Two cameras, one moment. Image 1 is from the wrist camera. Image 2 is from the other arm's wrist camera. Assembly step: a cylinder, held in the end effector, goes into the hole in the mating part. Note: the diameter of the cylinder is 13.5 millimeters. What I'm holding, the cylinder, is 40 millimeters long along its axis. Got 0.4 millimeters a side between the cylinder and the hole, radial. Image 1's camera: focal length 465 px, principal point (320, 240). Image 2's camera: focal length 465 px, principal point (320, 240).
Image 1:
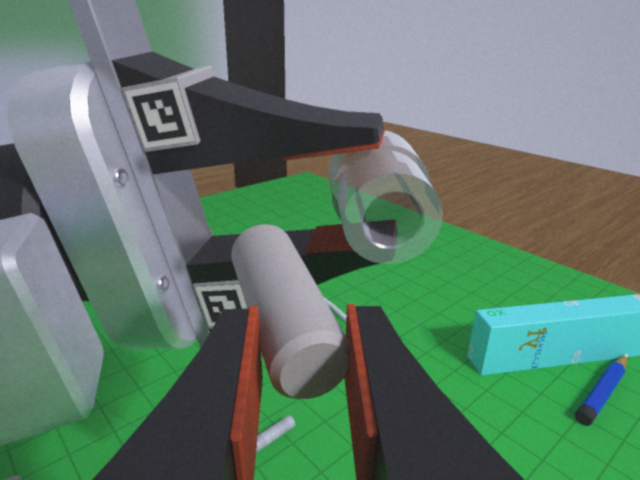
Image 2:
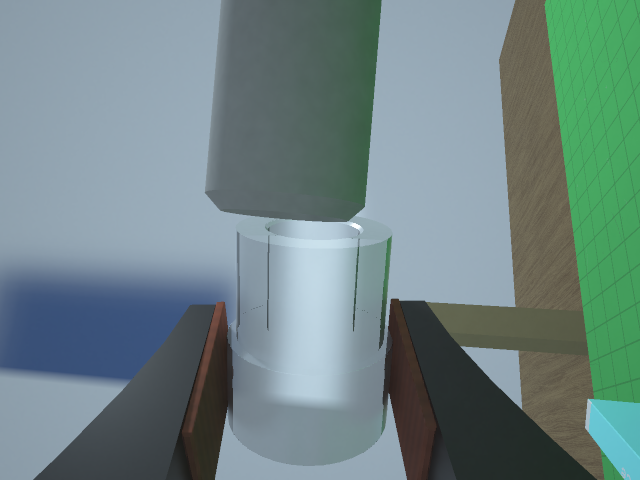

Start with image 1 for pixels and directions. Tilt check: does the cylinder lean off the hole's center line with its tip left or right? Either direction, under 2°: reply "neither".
left
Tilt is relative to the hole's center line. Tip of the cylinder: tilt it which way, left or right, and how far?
15.4° to the right
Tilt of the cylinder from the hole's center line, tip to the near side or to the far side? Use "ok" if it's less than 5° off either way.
ok
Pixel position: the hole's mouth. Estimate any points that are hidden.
(393, 220)
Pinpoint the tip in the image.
(261, 249)
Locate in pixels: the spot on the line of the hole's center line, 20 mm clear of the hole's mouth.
(411, 264)
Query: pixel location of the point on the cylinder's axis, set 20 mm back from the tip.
(283, 299)
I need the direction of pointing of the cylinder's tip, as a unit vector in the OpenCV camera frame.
[-0.31, -0.45, 0.84]
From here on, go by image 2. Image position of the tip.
(284, 216)
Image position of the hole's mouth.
(314, 227)
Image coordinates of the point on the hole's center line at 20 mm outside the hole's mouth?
(319, 91)
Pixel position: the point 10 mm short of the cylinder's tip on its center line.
(294, 99)
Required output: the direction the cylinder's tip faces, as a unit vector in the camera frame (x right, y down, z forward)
[-0.08, 1.00, -0.01]
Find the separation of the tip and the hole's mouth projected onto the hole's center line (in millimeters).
8.2
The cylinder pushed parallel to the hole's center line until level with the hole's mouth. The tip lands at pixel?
(282, 305)
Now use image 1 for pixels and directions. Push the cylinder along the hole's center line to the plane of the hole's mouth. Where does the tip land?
(263, 232)
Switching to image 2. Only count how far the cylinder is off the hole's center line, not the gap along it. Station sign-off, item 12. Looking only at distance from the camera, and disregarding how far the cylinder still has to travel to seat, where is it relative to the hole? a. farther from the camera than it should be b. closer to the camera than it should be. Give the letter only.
b
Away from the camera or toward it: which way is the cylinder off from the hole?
toward
